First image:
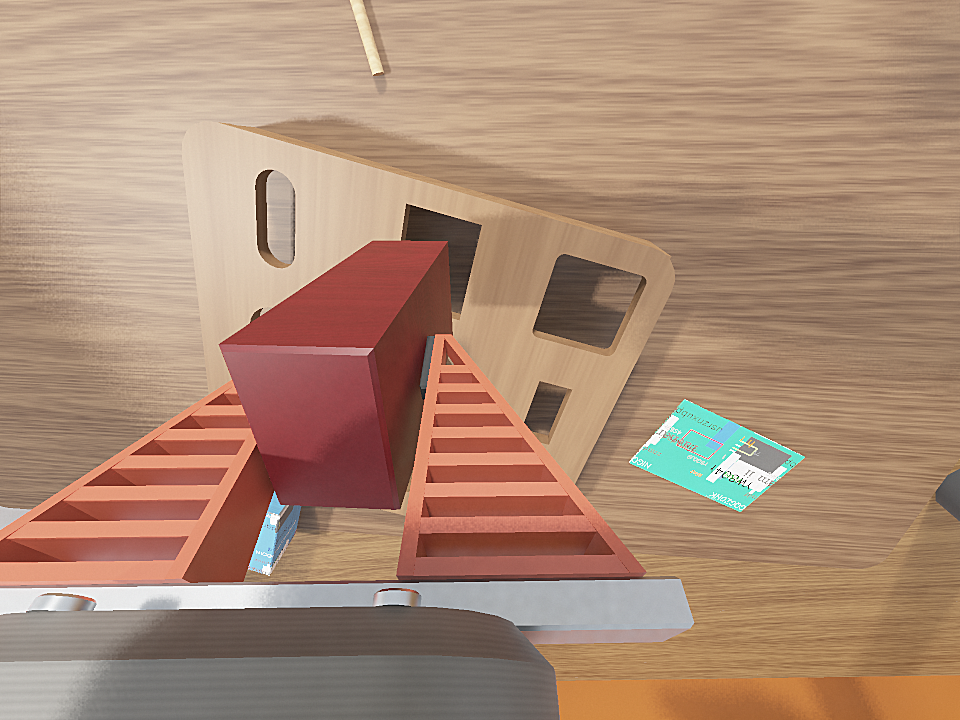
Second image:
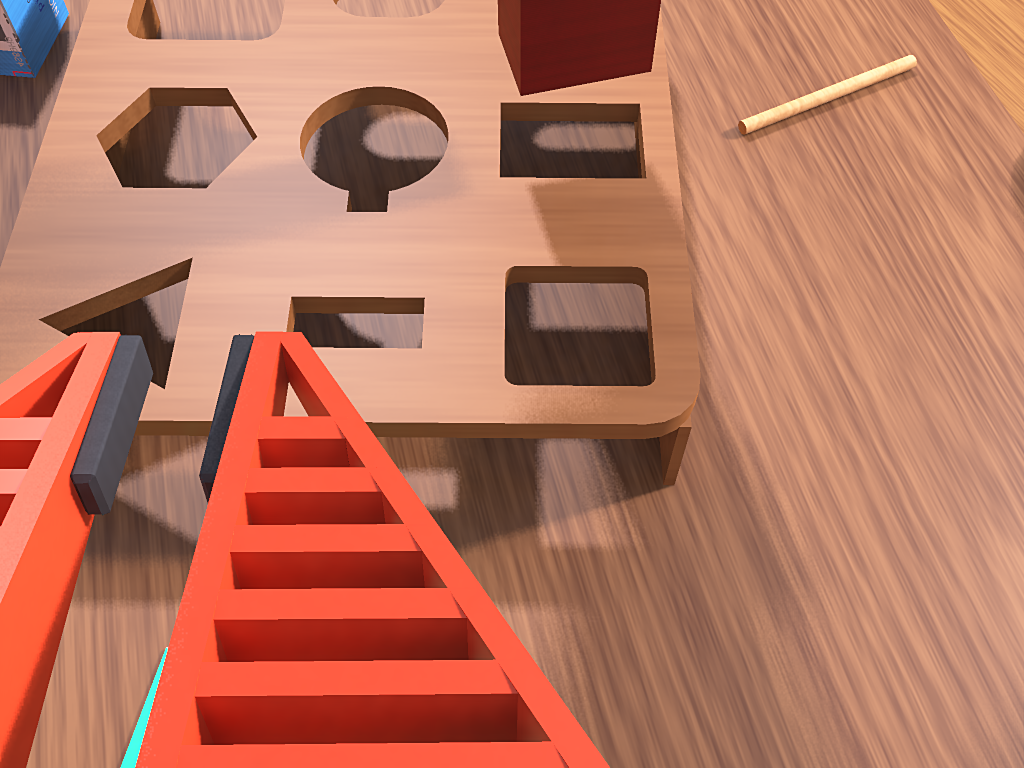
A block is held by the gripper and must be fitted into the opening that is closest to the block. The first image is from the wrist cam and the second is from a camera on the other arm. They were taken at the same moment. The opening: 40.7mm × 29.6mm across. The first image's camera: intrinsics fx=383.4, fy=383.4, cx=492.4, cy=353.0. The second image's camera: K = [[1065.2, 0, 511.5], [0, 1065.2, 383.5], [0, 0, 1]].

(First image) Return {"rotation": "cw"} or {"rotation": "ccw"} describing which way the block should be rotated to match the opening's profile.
{"rotation": "cw"}
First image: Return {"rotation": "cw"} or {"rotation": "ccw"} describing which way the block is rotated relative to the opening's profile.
{"rotation": "ccw"}
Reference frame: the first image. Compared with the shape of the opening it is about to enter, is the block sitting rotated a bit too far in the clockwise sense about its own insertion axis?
No
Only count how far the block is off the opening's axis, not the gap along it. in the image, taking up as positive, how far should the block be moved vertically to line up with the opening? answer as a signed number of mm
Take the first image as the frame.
+1 mm
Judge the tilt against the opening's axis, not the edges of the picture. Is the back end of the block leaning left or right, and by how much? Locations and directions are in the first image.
Right, 1.6°
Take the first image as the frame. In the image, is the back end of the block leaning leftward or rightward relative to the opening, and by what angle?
Rightward, 1.6°
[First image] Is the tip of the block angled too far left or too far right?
Too far left
